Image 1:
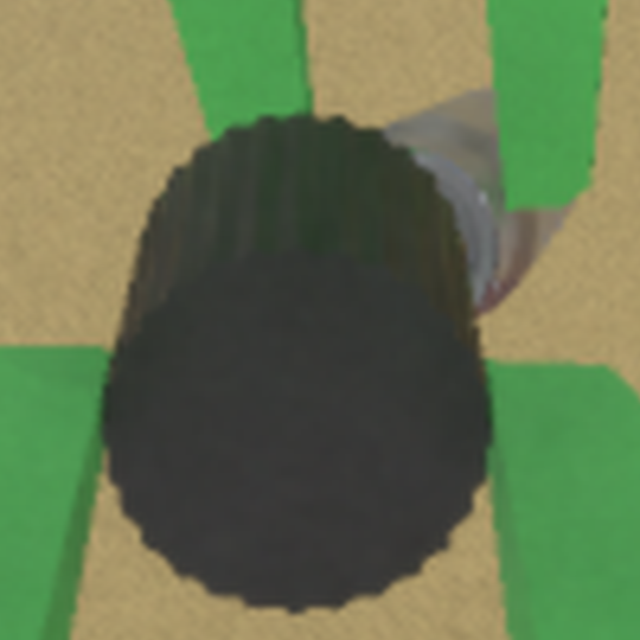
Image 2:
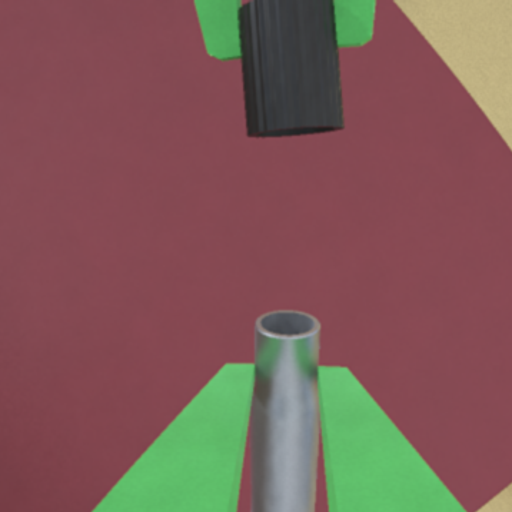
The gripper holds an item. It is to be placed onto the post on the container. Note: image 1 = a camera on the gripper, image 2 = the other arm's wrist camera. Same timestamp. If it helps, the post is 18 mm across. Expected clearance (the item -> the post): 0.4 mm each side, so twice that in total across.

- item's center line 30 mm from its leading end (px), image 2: [286, 12]
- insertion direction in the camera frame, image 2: [-0.07, 0.86, 0.51]
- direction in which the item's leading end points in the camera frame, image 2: [0.07, 0.94, 0.32]
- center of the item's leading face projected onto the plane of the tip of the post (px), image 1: [395, 209]
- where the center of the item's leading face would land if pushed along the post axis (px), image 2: [287, 328]
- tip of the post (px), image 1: [397, 248]
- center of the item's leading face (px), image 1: [301, 272]
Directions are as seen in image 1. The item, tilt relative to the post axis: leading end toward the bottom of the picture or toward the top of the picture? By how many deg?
up, 12 degrees
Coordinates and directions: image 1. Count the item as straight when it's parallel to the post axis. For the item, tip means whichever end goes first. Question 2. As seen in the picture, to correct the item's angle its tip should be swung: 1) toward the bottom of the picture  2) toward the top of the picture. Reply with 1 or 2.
1
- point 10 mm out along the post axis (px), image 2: [288, 288]
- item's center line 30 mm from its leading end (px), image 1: [296, 426]
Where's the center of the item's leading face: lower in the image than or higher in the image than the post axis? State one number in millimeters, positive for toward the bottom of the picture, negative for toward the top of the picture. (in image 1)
-3.5
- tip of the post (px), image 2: [287, 323]
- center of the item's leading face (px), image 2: [295, 131]
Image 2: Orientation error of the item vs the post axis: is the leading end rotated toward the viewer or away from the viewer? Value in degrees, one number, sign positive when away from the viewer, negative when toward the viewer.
-12
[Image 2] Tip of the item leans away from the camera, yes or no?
No
